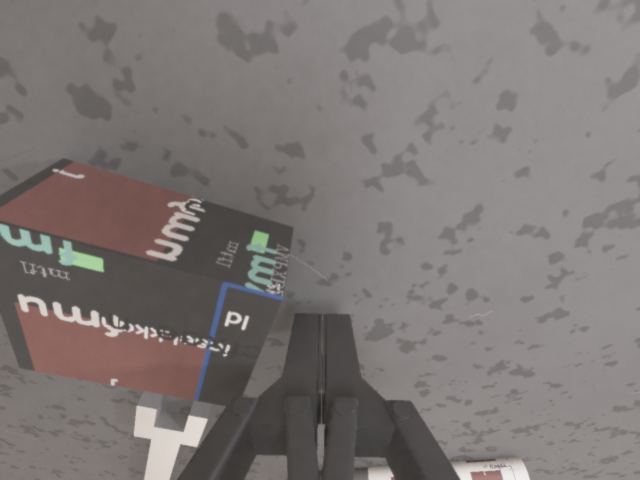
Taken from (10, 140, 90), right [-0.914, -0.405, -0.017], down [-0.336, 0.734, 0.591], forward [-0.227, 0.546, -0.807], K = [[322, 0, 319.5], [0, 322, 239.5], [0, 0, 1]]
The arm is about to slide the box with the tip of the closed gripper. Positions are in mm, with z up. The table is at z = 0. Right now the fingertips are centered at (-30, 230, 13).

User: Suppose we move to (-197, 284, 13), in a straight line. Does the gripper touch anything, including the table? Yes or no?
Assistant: No
